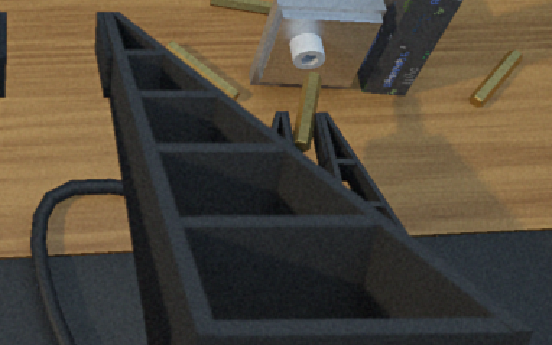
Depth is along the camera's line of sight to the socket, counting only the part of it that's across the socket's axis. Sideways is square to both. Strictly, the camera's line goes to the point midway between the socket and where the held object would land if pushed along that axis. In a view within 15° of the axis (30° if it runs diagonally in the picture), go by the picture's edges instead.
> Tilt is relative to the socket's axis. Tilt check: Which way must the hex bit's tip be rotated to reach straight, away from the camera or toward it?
The tip must be rotated 15.9° toward the camera.
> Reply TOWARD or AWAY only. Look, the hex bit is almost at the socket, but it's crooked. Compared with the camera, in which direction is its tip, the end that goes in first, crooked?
AWAY
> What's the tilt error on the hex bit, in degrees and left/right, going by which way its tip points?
13.8° right
